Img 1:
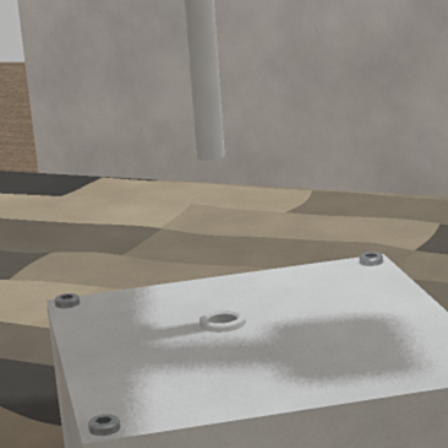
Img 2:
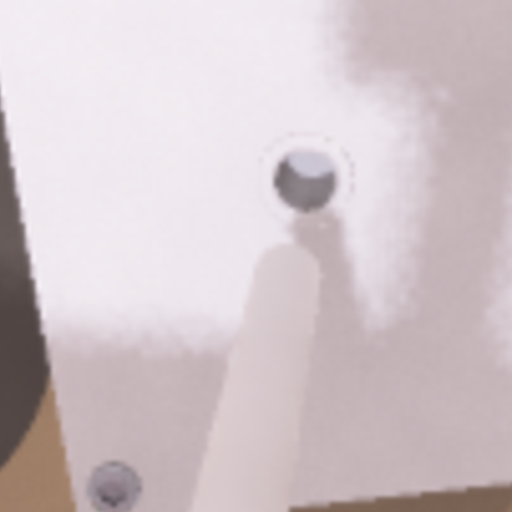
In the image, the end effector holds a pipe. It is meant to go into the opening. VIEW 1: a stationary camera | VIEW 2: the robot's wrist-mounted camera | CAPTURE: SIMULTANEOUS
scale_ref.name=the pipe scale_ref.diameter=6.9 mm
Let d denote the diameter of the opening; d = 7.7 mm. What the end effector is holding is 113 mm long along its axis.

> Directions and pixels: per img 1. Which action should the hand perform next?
It's lined up and straight, so push it straight in.
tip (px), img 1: [210, 156]
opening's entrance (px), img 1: [222, 316]
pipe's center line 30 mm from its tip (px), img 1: [201, 32]
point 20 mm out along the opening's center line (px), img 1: [216, 242]
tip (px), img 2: [286, 275]
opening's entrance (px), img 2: [305, 182]
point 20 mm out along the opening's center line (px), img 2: [296, 222]
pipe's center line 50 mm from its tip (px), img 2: [252, 450]
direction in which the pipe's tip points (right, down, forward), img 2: [0.05, -0.27, 0.96]
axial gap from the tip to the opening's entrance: 42.1 mm
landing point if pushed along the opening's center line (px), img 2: [307, 183]
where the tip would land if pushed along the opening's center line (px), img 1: [222, 317]
